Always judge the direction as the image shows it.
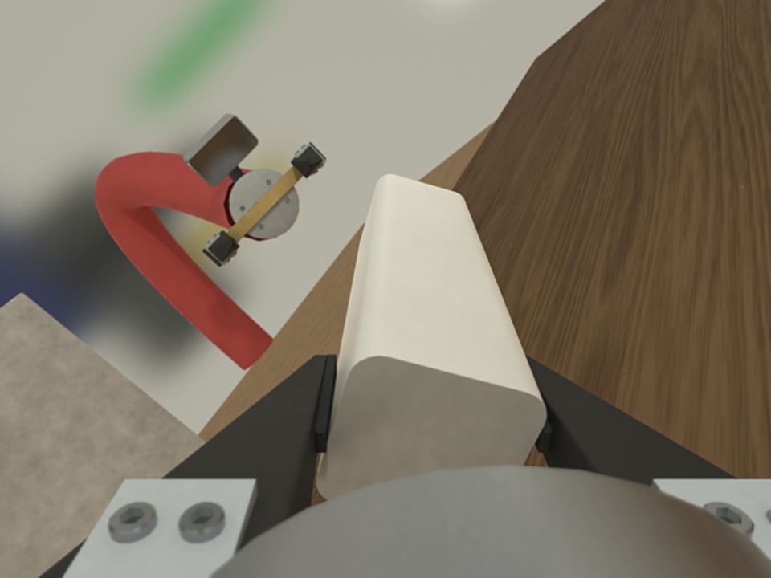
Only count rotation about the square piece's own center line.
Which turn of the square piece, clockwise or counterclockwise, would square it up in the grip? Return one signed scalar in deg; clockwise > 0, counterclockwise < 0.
-15.5
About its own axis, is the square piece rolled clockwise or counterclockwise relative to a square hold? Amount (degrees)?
clockwise, 15.5 degrees
